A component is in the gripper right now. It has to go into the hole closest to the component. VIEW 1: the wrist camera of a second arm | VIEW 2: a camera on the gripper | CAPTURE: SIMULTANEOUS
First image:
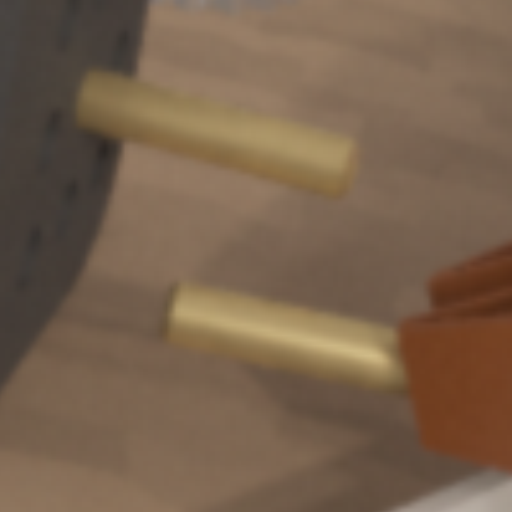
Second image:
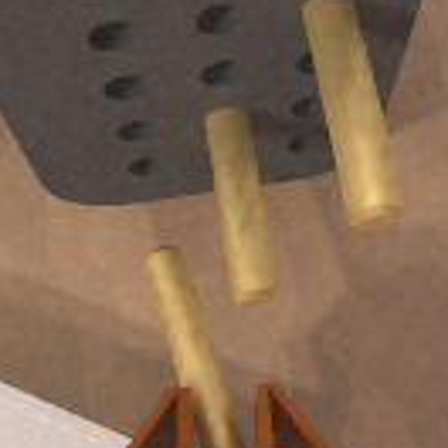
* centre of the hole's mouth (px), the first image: (29,258)
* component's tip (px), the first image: (164,310)
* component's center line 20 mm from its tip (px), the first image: (359,353)
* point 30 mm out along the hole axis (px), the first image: (316,342)
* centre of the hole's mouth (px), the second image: (148,166)
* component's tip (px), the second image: (161,252)
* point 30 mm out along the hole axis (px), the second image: (172,344)
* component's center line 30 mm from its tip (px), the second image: (218,432)
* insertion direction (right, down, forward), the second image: [-0.14, -0.97, 0.20]
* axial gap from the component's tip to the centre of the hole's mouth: 14.5 mm
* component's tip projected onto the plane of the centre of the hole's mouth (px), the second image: (150,170)
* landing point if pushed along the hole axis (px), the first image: (27,270)

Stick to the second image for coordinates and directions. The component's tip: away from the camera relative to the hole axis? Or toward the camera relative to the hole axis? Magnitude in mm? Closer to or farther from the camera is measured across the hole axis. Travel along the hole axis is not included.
away, 1.4 mm

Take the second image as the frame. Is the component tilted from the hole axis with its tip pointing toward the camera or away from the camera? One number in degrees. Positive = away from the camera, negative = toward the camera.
0

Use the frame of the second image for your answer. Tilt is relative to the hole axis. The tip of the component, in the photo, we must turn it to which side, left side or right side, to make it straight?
right

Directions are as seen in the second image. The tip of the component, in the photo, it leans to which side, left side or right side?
left

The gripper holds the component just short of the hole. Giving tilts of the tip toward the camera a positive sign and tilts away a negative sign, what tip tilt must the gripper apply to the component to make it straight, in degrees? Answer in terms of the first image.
-8°
